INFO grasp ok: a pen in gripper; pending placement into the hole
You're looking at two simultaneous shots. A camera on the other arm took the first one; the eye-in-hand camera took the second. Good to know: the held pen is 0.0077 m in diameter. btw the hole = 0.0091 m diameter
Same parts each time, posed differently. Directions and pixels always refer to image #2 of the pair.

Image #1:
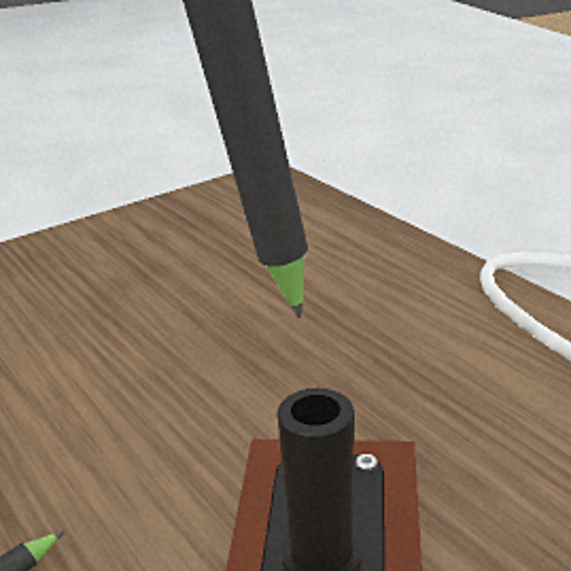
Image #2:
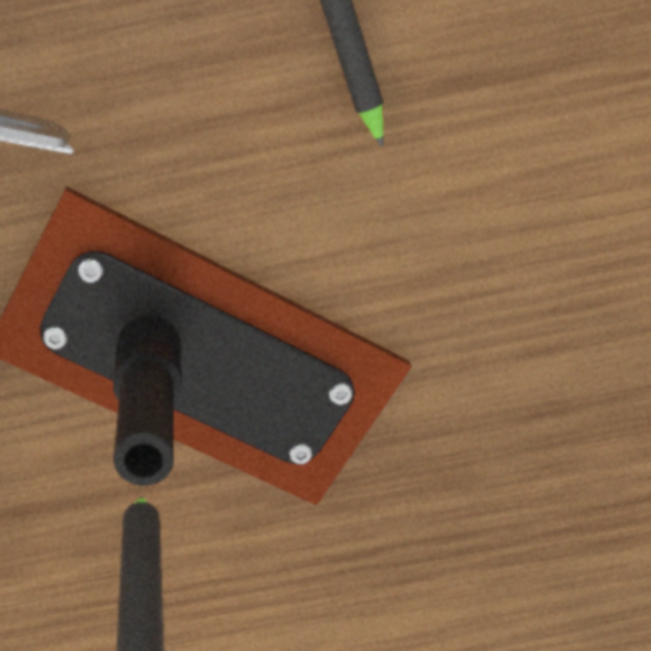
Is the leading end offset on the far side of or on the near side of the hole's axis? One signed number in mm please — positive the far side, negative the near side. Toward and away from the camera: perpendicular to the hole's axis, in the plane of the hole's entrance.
-2.1
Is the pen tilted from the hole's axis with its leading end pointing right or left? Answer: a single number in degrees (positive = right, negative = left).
-1

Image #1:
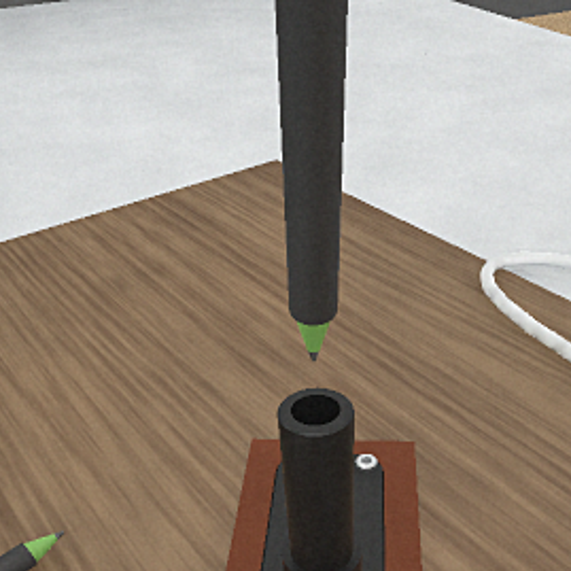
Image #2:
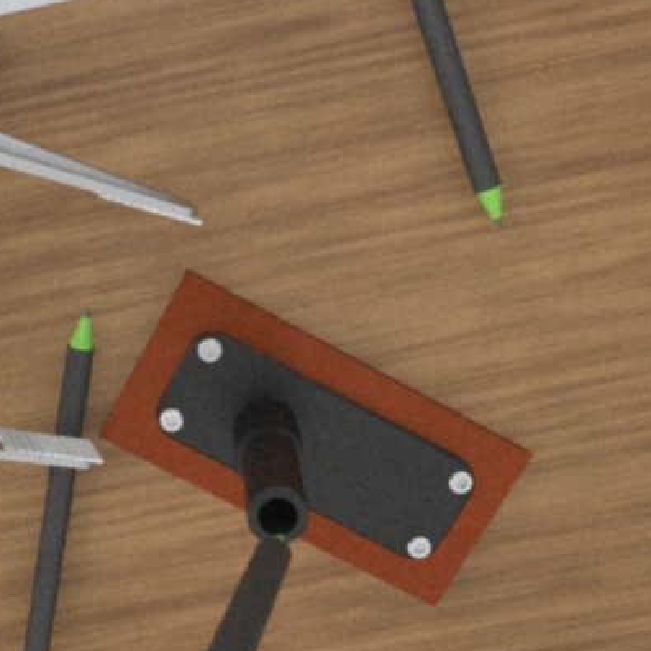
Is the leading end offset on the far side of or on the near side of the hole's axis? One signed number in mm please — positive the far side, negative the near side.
+0.1
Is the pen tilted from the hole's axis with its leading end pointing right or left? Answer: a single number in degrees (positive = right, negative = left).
+11

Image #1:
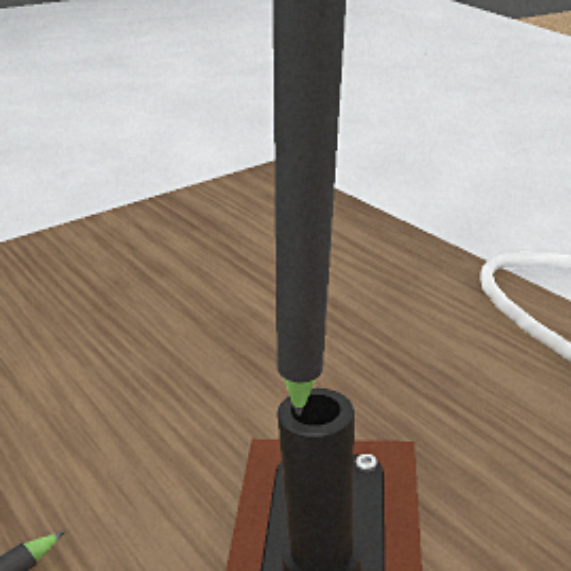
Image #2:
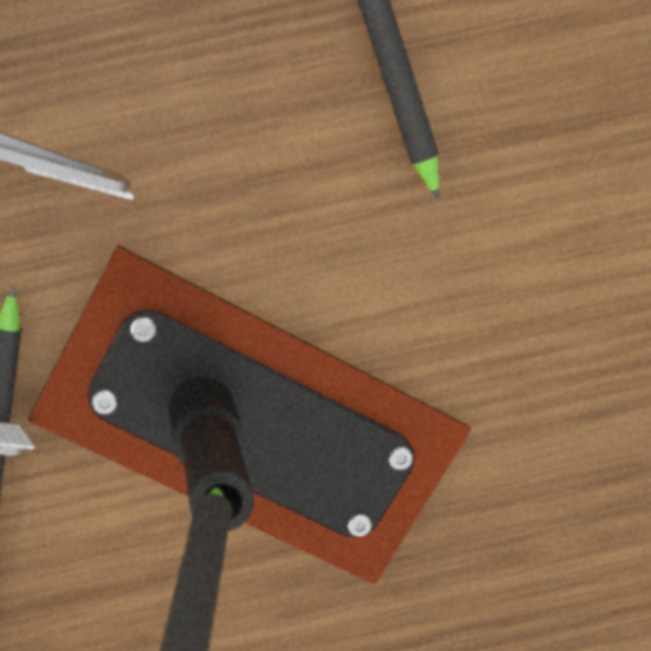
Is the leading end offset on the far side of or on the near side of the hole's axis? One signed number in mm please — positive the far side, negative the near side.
-3.9
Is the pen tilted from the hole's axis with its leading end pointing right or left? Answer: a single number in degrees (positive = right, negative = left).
+9
